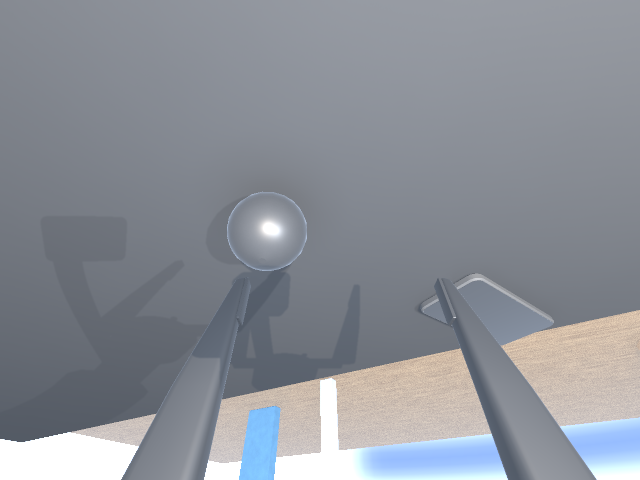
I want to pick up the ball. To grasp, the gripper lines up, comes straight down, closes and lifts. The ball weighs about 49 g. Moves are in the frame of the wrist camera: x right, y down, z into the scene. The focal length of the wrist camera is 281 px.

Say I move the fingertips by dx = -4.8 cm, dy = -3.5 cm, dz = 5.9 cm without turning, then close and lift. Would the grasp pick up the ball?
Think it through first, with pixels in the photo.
Open fingertips: [197, 211] and [321, 211]
Their height above the table: 3.1 cm
Way in: clear.
The fingers overlap it by 1.6 cm from their tips.
They meet a corner or a slope.
That's too steep for friction to hold.
Answer: No.

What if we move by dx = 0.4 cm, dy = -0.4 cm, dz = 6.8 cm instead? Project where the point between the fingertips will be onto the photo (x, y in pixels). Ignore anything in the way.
[340, 259]

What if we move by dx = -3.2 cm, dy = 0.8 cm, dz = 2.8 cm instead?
[277, 289]

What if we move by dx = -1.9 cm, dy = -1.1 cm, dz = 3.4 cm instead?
[302, 251]

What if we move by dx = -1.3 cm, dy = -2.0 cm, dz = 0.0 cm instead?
[311, 232]

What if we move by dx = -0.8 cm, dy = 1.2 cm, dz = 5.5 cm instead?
[323, 287]

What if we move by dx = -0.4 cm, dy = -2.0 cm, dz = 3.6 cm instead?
[330, 235]

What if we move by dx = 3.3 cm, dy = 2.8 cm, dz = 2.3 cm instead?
[405, 330]
